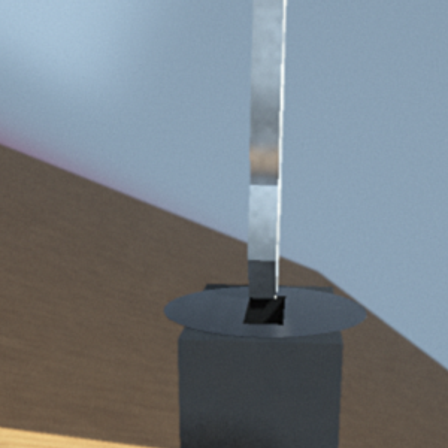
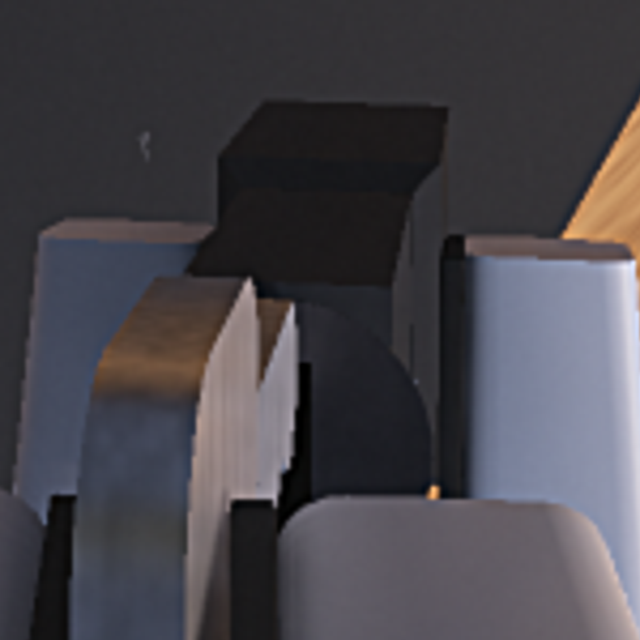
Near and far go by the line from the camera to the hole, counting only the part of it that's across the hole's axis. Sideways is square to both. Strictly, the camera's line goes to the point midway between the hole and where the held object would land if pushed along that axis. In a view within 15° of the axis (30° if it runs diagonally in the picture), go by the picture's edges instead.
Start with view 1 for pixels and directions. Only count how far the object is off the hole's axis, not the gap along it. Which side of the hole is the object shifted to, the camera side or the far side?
The far side, 3.7 mm.

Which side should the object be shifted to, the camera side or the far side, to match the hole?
The camera side, 3.7 mm.

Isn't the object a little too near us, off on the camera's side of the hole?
No
